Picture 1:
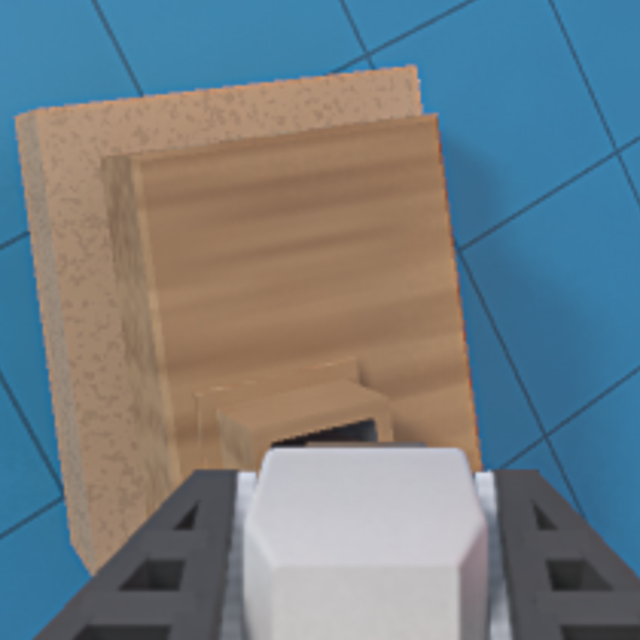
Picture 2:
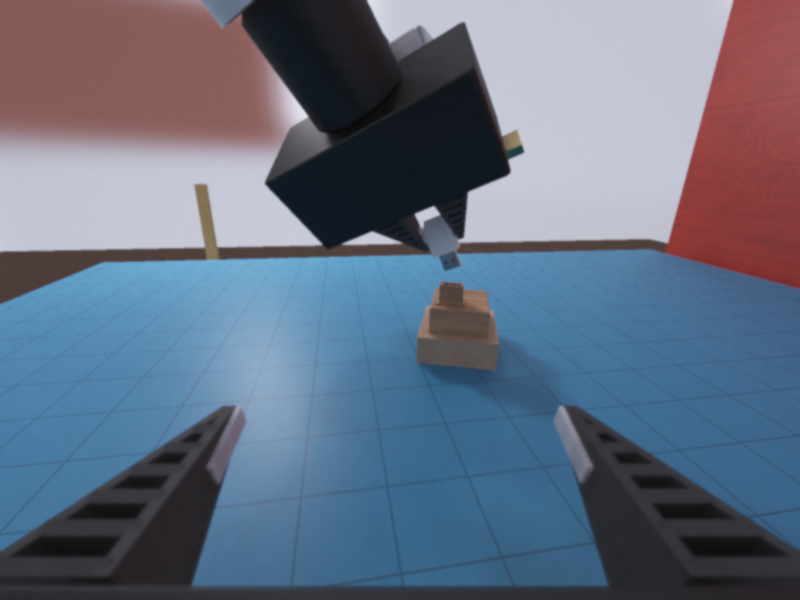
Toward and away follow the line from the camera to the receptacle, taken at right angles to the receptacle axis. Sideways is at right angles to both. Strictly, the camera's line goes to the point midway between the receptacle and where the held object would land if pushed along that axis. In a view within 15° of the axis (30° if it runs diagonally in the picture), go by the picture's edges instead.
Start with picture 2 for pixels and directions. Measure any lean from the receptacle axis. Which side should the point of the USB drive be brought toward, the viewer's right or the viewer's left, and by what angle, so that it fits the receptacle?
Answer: The viewer's left, 23.9°
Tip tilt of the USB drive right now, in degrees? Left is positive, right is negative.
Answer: -23.9°
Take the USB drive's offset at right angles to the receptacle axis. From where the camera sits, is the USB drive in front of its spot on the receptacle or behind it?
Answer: behind
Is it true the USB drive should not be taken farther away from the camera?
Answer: Yes
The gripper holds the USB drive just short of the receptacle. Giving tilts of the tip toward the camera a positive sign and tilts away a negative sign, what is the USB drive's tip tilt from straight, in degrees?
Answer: +1.7°
